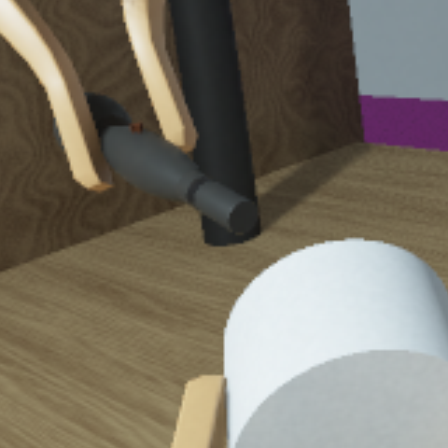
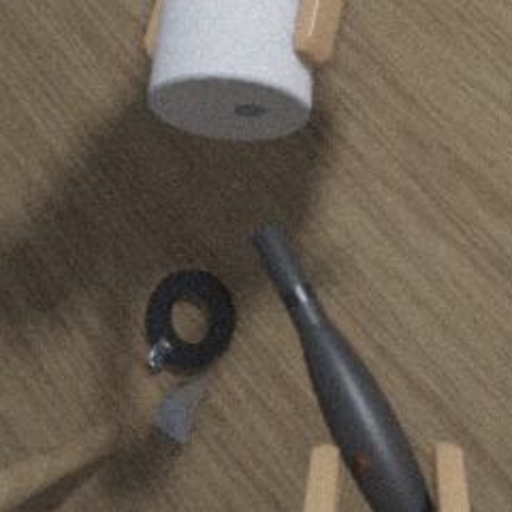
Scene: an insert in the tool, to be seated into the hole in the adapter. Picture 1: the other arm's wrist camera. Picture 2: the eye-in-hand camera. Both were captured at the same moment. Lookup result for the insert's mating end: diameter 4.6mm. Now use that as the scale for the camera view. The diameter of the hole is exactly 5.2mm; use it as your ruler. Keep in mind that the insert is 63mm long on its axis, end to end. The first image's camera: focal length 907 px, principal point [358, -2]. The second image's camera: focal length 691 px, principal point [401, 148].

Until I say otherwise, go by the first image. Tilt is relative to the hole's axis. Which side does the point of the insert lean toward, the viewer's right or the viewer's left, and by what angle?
The viewer's right, 27°

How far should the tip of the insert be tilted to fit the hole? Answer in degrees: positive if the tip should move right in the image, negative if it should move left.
-27°

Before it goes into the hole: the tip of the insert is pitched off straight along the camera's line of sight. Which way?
Toward the lens

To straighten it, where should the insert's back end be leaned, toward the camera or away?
It should be leaned toward the camera.

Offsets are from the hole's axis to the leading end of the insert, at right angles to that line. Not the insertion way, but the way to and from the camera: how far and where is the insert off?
3.5 mm too close to the camera

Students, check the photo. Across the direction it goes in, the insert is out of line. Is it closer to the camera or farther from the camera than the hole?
Closer
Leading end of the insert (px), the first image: [243, 217]
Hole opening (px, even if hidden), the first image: [311, 346]
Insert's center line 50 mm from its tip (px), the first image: [103, 134]
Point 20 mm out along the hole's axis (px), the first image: [292, 238]
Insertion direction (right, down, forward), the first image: [0.17, 0.35, -0.92]
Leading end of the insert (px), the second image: [265, 231]
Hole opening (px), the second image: [251, 111]
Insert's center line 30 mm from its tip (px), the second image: [365, 428]
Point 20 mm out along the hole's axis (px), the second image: [241, 232]
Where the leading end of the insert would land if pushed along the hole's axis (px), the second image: [274, 97]
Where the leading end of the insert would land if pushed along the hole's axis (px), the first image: [254, 330]
